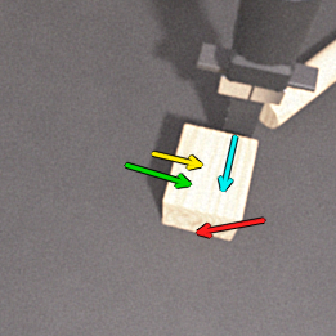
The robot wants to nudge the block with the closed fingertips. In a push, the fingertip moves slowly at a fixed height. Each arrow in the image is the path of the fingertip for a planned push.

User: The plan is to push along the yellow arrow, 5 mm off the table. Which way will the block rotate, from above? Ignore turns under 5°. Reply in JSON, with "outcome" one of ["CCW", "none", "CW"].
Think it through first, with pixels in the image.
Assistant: The push goes from (153, 153) to (199, 164).
In the image, it goes mostly right.
The center of mass is at (208, 183). Projected to the push's height, it's at (205, 193).
The push's line passes above the center of mass.
Pushing right, above the center of mass, turns it clockwise.
Answer: {"outcome": "CW"}
